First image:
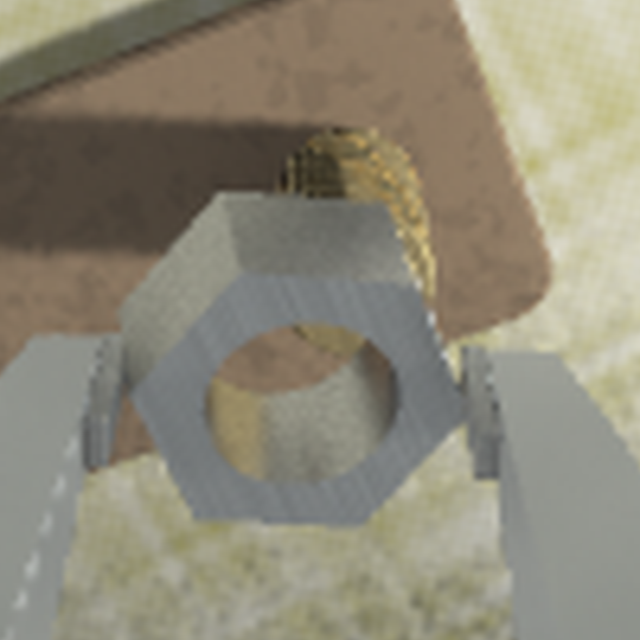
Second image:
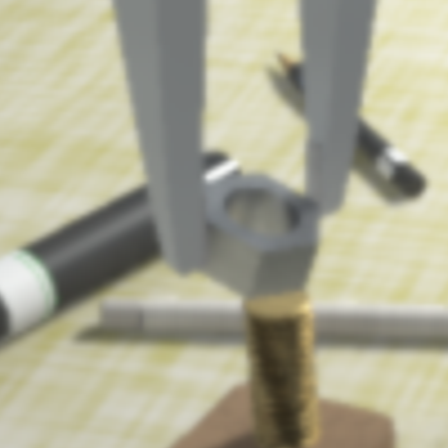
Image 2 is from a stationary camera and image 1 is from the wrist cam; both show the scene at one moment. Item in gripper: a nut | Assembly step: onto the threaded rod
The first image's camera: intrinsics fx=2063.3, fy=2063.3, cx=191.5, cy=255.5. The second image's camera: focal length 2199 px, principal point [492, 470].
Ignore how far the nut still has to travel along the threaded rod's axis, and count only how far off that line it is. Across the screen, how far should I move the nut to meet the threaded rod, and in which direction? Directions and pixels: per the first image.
7.0 mm to the right
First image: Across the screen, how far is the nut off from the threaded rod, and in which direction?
7.0 mm to the left
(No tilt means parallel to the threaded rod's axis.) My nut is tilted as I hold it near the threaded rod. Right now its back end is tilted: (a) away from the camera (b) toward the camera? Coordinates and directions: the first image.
a
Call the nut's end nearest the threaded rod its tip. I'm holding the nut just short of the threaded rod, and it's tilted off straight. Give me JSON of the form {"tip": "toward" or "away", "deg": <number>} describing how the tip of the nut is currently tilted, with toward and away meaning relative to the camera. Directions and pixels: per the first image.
{"tip": "toward", "deg": 17}
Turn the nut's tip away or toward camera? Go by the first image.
away
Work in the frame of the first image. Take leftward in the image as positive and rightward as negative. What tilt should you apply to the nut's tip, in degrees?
-9°
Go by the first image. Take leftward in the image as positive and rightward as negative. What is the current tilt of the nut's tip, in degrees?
9°
